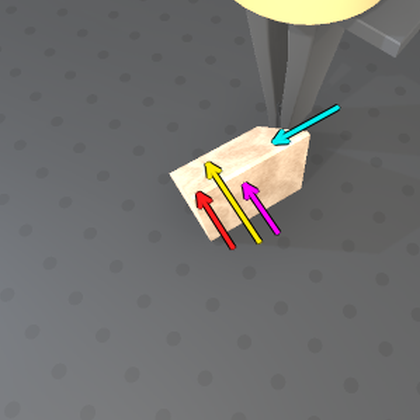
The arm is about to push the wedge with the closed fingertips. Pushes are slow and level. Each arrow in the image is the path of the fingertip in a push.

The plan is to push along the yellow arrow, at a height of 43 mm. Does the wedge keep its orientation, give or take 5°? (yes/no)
no
